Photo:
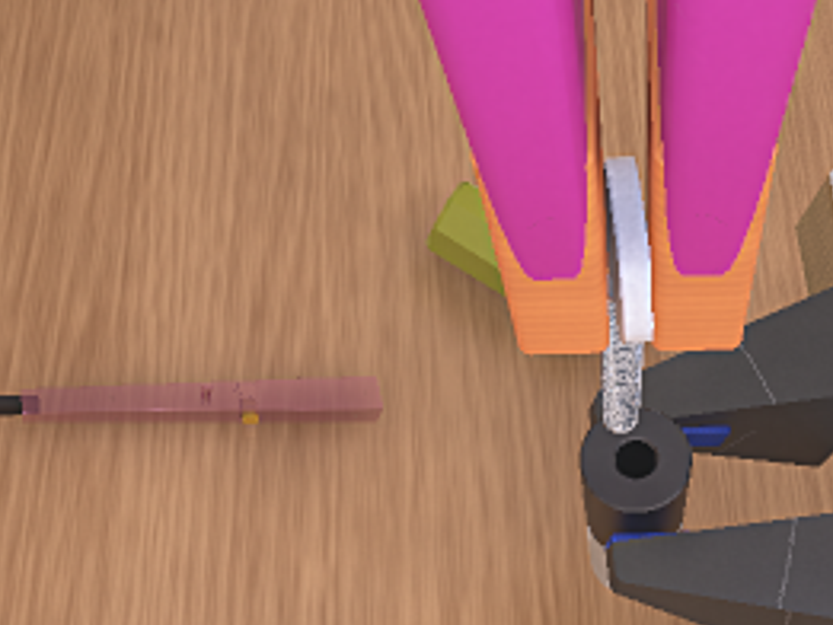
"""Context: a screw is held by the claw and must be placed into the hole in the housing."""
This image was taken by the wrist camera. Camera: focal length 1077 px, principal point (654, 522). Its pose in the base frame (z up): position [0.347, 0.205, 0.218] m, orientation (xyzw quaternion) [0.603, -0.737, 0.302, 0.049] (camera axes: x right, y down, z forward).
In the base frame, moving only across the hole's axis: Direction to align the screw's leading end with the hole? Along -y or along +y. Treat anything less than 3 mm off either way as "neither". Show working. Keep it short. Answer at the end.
Move right ≈ 2.2 mm, along [-0.26, -0.87, 0.42]
Move to the far side ≈ 0.2 mm, along [0.96, -0.24, 0.11]
y: 2.2 × -0.87 + 0.2 × -0.24 = -2.0 mm
Answer: neither
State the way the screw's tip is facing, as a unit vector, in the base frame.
[-0.02, -0.41, -0.91]
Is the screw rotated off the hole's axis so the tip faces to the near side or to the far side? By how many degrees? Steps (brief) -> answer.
If it were straight, the screw would be seen about 24° from end-on
It's seen about 25° from end-on
Its back end leans 25 - 24 = 1° to the far side, so its tip points to the near side
Answer: Near side, 1 degree
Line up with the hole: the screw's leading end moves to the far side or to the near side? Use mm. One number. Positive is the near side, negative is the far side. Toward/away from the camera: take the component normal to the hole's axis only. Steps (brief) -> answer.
Tip at (620, 417), hole at (635, 457)
Gap along the axis ≈ 15.3 mm
Pushed straight in, it lands at (620, 458)
Its miss has a component of 1.0 px to the near side
Scale that way ≈ 6.25 px/mm
Offset = 1.0 / 6.25 = 0.2 mm
Answer: -0.2
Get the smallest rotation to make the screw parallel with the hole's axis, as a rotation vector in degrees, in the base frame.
[-2, -1, 1]
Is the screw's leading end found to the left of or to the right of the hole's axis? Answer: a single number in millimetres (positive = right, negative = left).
-2.2
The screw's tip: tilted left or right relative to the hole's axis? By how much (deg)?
Left, 1 degree
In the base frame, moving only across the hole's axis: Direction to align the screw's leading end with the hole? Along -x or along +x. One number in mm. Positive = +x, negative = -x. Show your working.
Move right ≈ 2.2 mm, along [-0.26, -0.87, 0.42]
Move to the far side ≈ 0.2 mm, along [0.96, -0.24, 0.11]
x: 2.2 × -0.26 + 0.2 × 0.96 = -0.4 mm
Answer: -0.4
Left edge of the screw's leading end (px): (602, 417)
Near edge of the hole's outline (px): (635, 476)
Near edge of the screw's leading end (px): (620, 433)
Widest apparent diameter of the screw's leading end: 36 px
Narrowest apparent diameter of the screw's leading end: 32 px
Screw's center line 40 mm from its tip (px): (626, 247)
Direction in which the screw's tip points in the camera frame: [-0.05, 0.33, 0.94]
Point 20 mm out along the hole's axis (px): (637, 402)
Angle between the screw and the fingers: 4 degrees
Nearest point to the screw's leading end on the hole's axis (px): (636, 416)
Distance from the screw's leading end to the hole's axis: 2.2 mm
